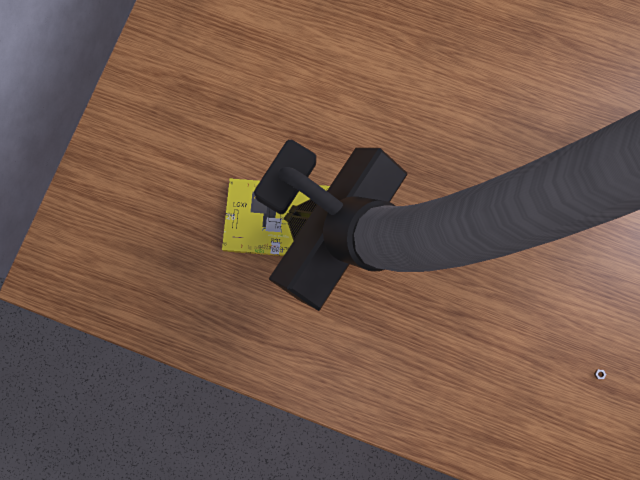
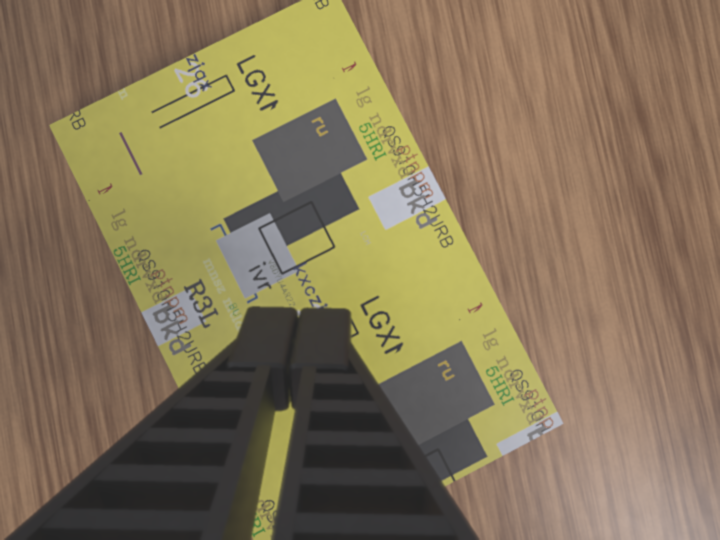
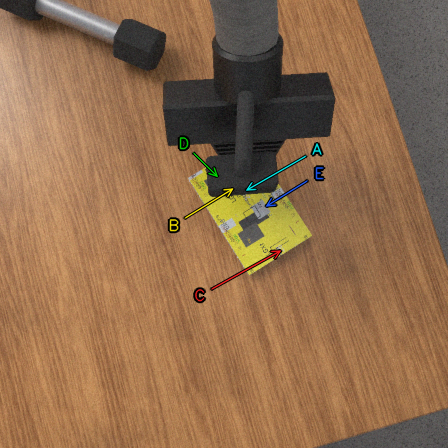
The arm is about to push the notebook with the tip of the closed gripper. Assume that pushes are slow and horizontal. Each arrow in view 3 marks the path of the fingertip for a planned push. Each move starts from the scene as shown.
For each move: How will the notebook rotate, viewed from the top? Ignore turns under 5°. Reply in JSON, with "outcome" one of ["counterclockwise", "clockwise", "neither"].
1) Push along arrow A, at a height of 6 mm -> {"outcome": "counterclockwise"}
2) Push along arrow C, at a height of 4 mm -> {"outcome": "counterclockwise"}
